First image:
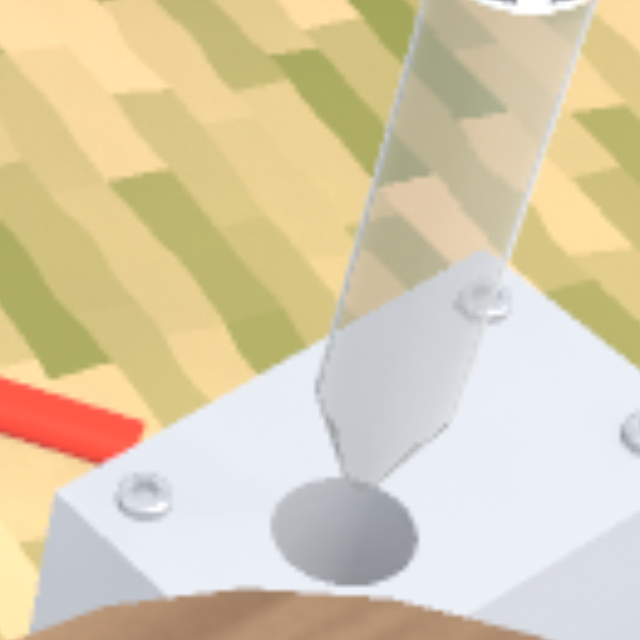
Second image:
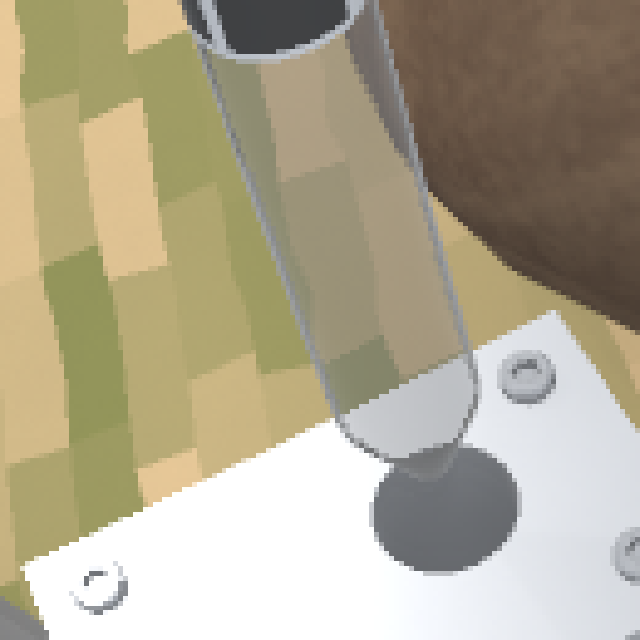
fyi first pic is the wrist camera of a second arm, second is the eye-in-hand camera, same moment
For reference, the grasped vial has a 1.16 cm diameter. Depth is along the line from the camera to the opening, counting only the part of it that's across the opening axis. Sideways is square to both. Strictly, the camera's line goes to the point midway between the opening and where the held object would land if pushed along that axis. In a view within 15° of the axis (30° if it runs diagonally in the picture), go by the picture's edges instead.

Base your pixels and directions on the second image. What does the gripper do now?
It's lined up and straight, so guide it straight in.
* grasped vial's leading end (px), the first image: [360, 478]
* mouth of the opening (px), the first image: [344, 531]
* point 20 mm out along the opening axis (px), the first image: [394, 368]
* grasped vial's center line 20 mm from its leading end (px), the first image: [413, 309]
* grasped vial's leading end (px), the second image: [429, 465]
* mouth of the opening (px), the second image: [445, 507]
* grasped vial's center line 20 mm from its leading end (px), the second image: [381, 320]
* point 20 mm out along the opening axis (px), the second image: [398, 373]
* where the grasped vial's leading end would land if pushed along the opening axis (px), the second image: [444, 508]
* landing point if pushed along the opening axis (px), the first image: [344, 531]

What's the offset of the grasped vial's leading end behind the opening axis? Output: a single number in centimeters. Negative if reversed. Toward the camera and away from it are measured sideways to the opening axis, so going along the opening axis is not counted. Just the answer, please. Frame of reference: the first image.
0.0
